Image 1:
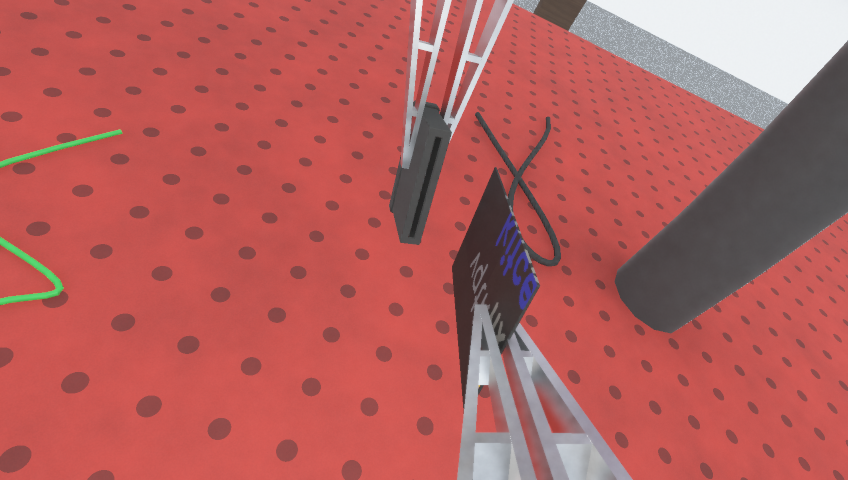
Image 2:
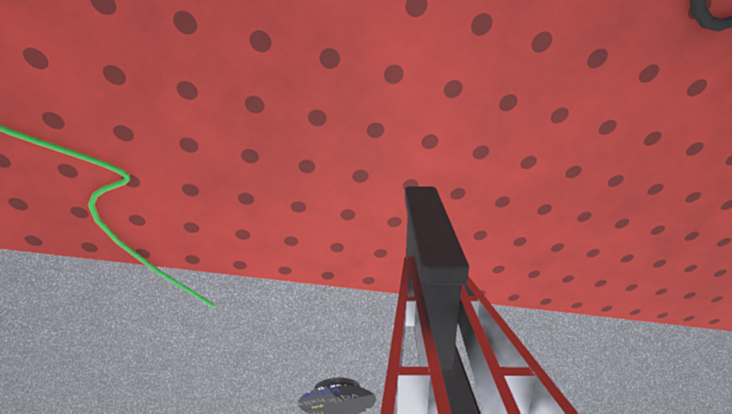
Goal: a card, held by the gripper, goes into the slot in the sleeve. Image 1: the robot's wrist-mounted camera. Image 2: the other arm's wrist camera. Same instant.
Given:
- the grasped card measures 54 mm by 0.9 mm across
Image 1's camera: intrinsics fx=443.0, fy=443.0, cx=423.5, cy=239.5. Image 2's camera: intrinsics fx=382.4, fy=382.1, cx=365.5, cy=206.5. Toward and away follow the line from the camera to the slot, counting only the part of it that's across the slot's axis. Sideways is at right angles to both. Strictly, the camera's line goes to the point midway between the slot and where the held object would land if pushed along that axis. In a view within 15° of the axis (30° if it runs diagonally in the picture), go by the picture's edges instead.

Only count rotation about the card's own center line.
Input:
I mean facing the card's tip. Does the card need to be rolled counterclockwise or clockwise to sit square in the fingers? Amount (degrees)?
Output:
18° clockwise

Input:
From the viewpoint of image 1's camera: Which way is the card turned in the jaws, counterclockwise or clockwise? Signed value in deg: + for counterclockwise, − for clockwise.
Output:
-18

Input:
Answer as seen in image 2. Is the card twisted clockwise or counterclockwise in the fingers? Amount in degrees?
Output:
18° counterclockwise
